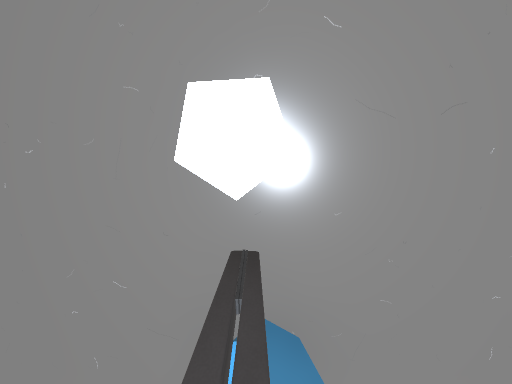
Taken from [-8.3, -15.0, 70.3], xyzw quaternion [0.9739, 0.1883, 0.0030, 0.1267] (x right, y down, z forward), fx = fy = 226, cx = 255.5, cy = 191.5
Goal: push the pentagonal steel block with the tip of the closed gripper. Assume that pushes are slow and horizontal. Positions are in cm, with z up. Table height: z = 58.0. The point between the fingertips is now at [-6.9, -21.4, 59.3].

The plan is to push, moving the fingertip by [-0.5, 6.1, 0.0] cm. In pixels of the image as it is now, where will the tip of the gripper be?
[280, 145]

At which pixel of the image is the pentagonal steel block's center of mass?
[237, 137]

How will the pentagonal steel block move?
It slides, and turns counterclockwise by about 25° (seen from above).

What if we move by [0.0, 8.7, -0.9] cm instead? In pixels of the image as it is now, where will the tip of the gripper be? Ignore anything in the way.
[311, 98]

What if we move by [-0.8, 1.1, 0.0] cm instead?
[238, 234]

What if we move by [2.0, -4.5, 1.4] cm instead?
[247, 351]

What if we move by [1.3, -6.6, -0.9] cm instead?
[229, 338]
